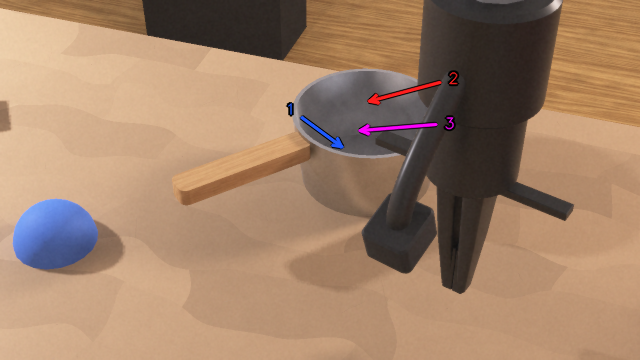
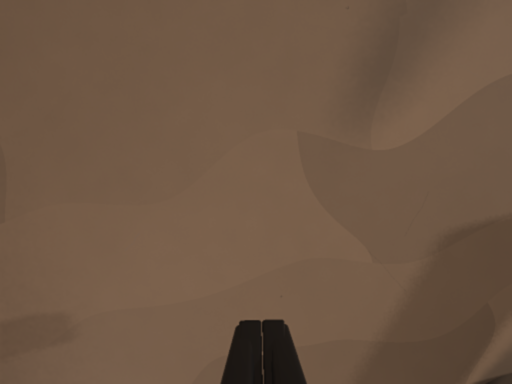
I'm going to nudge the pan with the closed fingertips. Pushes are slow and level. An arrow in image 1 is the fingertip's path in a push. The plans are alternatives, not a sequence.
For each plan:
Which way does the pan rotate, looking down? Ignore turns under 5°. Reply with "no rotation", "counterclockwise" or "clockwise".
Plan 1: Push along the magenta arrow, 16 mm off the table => counterclockwise
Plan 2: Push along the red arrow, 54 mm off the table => counterclockwise
